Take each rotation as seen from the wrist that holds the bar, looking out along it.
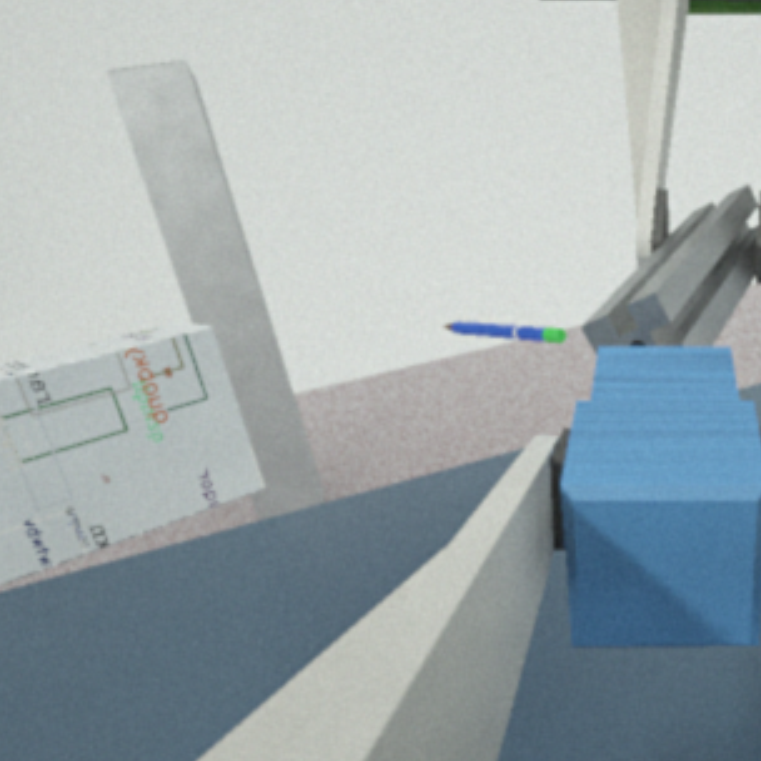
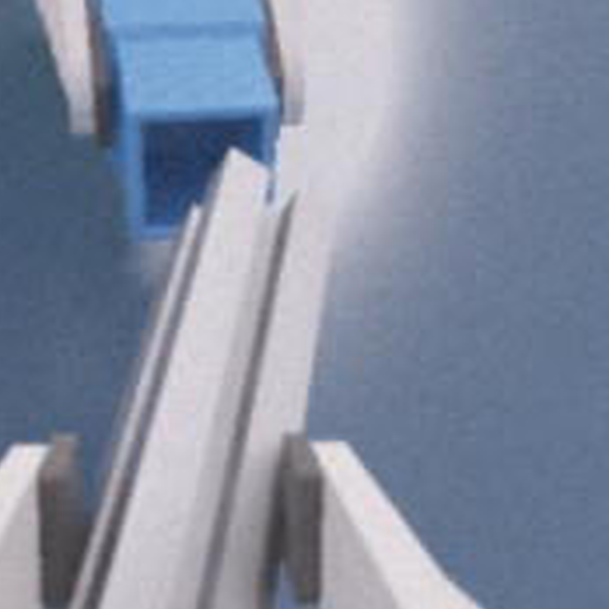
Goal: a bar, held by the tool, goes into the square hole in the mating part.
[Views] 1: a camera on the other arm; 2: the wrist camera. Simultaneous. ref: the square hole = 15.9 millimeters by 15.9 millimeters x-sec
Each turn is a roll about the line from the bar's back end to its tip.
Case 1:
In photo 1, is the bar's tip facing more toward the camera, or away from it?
Toward
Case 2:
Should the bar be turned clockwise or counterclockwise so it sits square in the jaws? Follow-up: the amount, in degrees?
28.6 deg counterclockwise
